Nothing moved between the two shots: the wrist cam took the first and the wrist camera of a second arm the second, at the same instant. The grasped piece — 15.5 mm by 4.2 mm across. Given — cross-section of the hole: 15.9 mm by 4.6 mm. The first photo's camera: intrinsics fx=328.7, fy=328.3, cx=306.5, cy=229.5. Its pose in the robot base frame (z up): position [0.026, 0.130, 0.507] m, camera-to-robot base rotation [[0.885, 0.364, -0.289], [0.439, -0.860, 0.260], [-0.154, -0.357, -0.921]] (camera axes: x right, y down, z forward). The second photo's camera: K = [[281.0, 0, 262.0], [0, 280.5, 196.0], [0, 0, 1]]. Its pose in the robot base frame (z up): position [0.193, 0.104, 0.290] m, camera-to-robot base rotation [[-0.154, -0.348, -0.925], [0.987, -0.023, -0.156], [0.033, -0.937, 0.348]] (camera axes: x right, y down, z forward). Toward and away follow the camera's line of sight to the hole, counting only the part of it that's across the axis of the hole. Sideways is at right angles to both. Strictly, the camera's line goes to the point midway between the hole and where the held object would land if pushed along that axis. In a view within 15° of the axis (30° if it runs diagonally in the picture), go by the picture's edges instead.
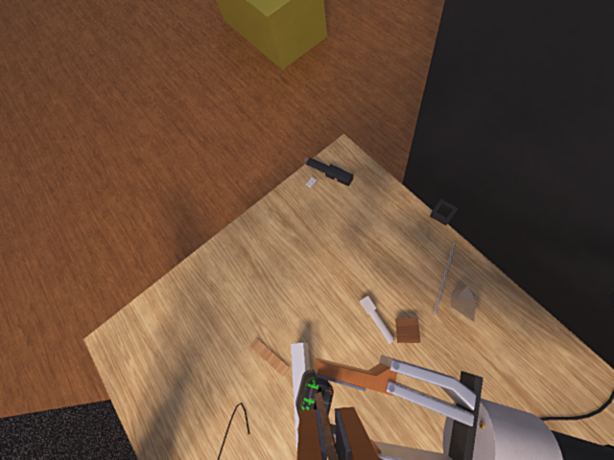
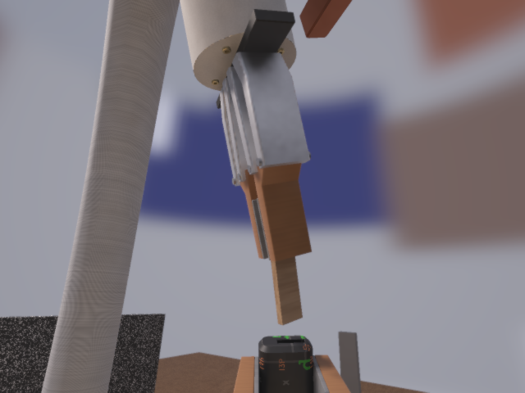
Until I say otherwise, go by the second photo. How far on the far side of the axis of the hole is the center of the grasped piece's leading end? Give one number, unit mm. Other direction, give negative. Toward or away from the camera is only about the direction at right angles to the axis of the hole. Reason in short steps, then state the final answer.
The second photo: leading end at [290, 320], hole at [291, 340]
The first photo: leading end at [321, 405], hole at [319, 400]
Let g be the gap along the axis, d the offset away from the second photo's camera, and s the offset to the right in the second photo
s ≈ -0.1 mm
In the second photo it looks 10.3 mm out along the axis: 0.92 g + 0.39 d = 10.3
In the first photo it looks 2.9 mm out along the axis: 0.27 g - 0.75 d - 0.6 s = 2.9
Solving: g = 11.1 mm, d = 0.2 mm
Answer: 0.2
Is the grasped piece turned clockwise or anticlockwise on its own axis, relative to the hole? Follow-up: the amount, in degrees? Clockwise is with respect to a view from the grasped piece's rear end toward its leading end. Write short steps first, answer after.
Across its leading end, its midline runs from [280, 324] to [300, 317]
Matched to the hole, that would run from [277, 322] to [303, 319]
So it's rolled about 34° anticlockwise
Answer: Anticlockwise, 34 deg
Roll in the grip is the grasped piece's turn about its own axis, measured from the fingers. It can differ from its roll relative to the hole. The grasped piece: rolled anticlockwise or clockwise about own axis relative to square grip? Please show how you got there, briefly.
Across its leading end, its midline runs from [280, 324] to [300, 317]
Square in the fingers, that would run from [278, 323] to [302, 317]
So it's rolled about 16° anticlockwise
Answer: Anticlockwise
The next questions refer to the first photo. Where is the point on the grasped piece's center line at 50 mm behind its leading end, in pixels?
[330, 445]
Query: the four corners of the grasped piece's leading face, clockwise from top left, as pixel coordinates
[314, 394], [320, 391], [328, 417], [322, 419]
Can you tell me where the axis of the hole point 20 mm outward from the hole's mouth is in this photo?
[323, 409]
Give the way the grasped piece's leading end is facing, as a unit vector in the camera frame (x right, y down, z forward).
[-0.04, 0.15, 0.99]
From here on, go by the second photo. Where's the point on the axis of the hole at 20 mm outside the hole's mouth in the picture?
[290, 305]
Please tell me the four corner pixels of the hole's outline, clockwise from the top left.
[277, 339], [304, 338], [305, 342], [277, 343]
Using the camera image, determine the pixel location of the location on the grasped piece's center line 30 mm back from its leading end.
[284, 268]
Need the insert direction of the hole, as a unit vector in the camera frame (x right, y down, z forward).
[0.01, 1.00, -0.07]
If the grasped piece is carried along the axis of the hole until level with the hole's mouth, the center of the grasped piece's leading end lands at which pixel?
[291, 340]
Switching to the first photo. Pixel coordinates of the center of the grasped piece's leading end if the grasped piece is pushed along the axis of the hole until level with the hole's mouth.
[318, 400]
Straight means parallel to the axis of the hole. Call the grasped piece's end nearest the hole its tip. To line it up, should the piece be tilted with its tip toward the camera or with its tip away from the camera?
Tilt it 3° with its tip away from the camera.
